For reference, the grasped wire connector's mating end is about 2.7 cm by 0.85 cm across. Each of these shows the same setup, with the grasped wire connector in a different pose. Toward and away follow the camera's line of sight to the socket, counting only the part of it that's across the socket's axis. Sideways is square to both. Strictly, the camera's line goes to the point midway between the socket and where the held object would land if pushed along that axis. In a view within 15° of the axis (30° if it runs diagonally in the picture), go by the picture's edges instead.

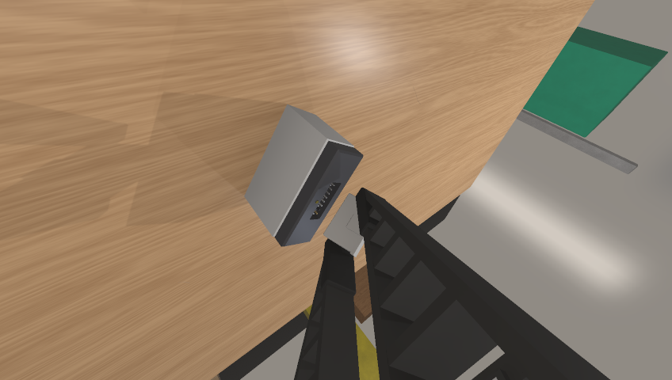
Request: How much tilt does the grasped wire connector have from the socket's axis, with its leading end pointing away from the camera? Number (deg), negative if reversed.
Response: -7

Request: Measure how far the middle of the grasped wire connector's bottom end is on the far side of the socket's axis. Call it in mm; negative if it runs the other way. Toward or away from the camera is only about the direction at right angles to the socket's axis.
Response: -0.1

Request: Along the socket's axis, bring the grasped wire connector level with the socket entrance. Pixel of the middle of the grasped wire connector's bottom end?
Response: (325, 201)

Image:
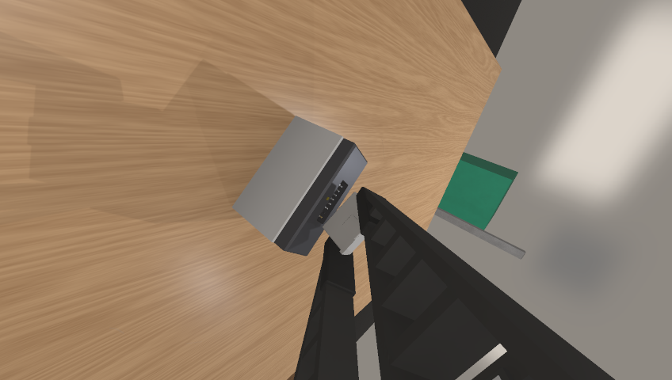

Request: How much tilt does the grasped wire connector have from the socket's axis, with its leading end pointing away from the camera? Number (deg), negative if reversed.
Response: 1

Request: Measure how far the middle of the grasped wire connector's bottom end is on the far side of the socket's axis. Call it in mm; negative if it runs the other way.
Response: 2.2

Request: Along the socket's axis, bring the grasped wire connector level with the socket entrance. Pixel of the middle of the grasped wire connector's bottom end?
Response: (332, 205)

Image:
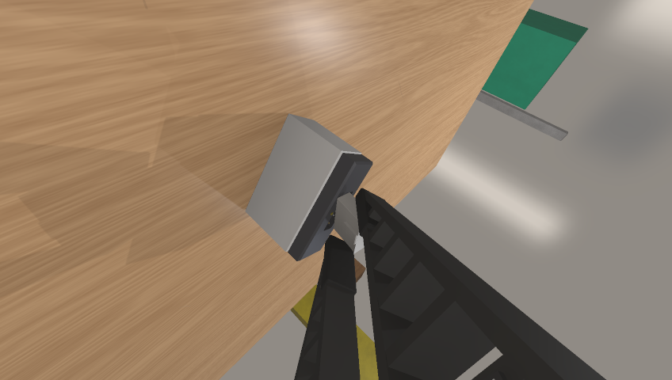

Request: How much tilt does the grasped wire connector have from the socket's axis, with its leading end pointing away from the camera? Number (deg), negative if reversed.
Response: 10

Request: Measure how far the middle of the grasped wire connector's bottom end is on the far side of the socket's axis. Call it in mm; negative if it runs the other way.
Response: -2.3

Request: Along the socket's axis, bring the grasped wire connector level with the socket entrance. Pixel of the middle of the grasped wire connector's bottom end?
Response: (338, 209)

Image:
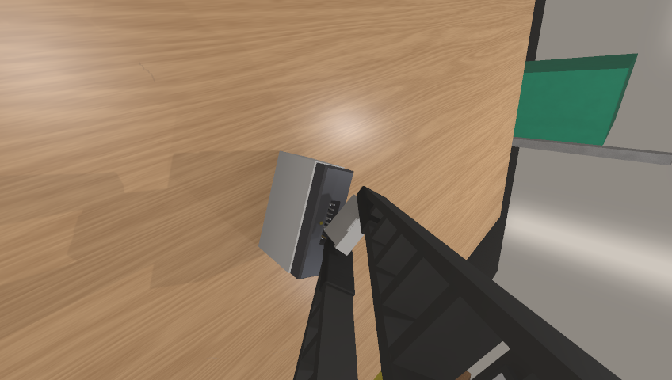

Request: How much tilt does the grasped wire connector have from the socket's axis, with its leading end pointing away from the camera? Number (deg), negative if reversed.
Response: 17

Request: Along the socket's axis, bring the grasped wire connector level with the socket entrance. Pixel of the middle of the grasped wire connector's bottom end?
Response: (335, 211)

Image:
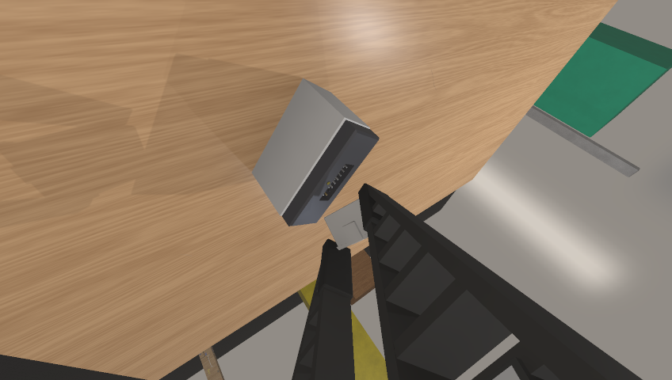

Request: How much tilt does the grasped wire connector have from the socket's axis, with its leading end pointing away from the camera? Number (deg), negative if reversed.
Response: -21

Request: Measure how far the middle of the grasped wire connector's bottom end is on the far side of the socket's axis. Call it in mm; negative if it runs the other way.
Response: 1.9

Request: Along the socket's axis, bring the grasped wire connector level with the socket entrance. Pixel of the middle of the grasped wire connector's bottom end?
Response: (331, 189)

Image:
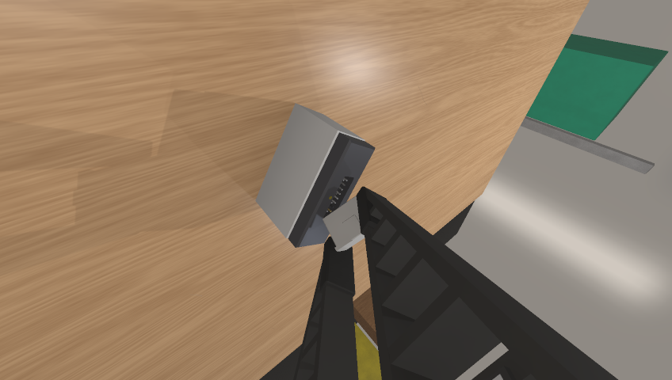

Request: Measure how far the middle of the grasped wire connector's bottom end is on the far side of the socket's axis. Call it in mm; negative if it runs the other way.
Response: 3.1

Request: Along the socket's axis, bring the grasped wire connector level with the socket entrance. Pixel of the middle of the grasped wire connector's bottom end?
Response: (338, 202)

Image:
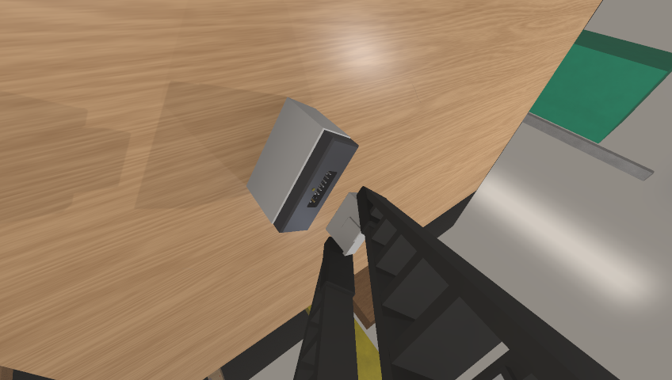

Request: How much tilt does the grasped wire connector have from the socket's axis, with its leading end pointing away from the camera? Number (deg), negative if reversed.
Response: 0

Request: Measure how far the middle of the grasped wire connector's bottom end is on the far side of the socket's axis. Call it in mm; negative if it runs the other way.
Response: 0.0

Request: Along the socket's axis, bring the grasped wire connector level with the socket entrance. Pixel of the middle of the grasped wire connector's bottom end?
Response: (321, 189)

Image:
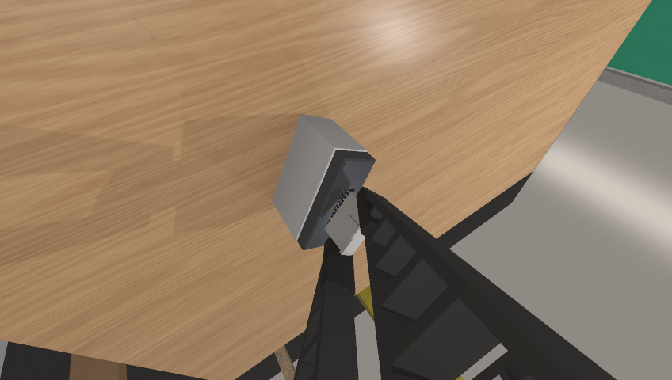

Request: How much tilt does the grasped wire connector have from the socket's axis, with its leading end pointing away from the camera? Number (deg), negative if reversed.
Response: 5

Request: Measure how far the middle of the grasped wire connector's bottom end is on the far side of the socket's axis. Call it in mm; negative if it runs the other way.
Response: -3.2

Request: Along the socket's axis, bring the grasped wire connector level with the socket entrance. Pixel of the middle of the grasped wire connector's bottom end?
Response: (337, 206)
